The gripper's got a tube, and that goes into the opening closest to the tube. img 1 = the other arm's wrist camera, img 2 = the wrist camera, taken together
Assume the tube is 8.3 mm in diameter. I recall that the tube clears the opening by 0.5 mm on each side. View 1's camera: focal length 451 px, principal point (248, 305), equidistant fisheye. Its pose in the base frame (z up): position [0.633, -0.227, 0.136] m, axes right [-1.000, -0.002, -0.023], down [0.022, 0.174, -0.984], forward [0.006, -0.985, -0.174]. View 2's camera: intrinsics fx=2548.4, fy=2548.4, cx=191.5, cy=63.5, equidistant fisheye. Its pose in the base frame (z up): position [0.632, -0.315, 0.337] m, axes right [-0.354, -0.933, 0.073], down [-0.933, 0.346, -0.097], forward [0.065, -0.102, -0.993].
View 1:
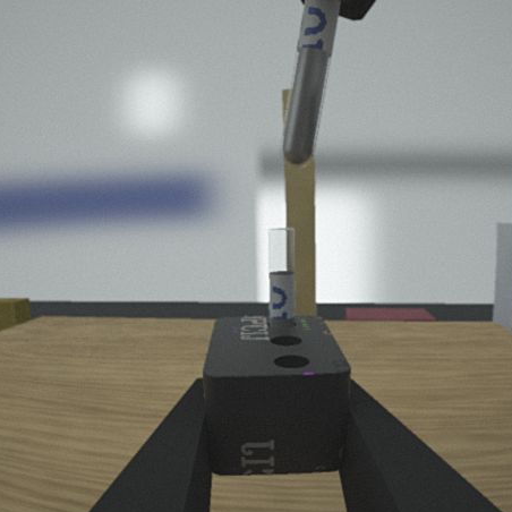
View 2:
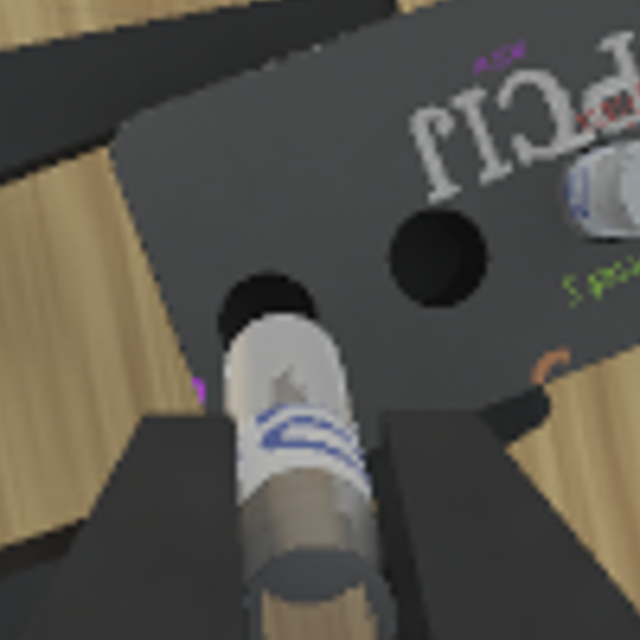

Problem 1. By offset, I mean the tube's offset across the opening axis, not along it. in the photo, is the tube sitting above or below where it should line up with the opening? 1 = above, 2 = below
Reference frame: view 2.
2

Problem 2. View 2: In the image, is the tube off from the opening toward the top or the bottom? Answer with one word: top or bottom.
bottom

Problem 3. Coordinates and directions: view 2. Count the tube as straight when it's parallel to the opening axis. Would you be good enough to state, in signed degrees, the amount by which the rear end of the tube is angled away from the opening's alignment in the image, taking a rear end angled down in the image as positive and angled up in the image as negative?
+12°

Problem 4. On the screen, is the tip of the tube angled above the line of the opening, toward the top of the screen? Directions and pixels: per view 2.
Yes
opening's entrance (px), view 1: (291, 361)
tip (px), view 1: (294, 167)
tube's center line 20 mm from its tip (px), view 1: (308, 85)
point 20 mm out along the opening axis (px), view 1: (291, 285)
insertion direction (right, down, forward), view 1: [0.02, 0.97, 0.24]
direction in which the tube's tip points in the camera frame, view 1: [-0.16, 0.94, 0.31]
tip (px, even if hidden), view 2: (280, 357)
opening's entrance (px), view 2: (268, 322)
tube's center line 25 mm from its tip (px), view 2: (294, 451)
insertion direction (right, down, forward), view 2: [-0.01, 0.07, 1.00]
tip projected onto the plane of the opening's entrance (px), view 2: (259, 335)
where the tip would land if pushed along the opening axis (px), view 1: (295, 363)
